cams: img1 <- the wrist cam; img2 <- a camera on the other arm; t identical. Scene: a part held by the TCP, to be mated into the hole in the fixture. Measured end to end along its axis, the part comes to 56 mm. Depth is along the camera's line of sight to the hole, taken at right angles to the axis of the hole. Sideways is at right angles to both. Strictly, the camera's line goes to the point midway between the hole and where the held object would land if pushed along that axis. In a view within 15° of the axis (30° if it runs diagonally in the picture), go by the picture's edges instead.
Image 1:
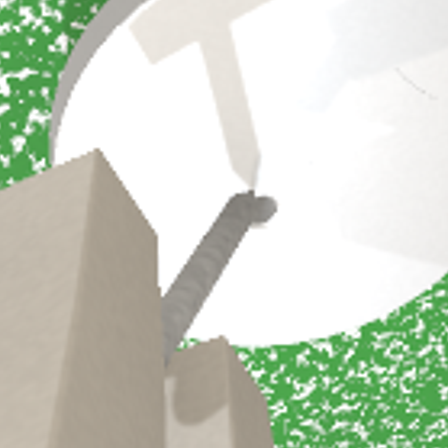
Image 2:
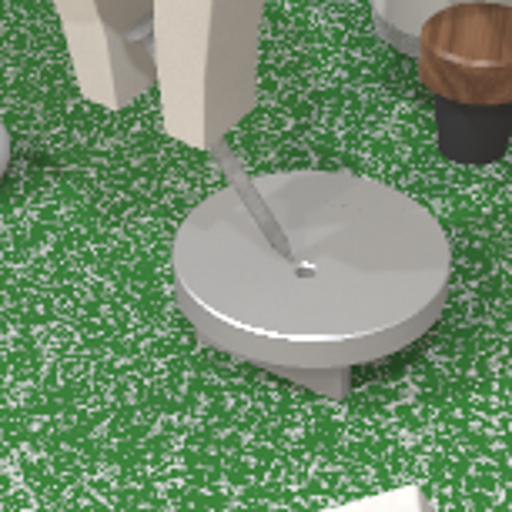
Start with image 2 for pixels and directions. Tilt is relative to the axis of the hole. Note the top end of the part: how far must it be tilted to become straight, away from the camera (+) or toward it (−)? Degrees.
-3°
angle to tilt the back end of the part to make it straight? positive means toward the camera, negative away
+3°
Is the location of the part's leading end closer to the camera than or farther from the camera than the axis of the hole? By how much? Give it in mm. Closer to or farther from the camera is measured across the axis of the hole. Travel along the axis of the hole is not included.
2.1 mm farther
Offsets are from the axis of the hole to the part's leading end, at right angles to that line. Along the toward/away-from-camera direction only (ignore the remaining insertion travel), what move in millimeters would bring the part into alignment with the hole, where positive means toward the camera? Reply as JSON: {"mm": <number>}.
{"mm": 2.1}
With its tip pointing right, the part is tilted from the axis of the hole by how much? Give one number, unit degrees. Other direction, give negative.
29
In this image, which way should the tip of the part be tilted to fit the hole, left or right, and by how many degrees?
Left, 29 degrees
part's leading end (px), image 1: (252, 192)
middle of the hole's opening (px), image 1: (261, 212)
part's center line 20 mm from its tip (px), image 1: (207, 263)
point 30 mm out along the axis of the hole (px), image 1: (331, 410)
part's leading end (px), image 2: (292, 262)
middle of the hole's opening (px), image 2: (305, 270)
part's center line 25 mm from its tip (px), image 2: (227, 161)
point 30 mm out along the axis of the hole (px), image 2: (309, 136)
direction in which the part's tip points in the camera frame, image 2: [0.52, 0.72, 0.46]
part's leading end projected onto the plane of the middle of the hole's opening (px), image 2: (292, 263)
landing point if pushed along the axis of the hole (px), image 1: (252, 190)
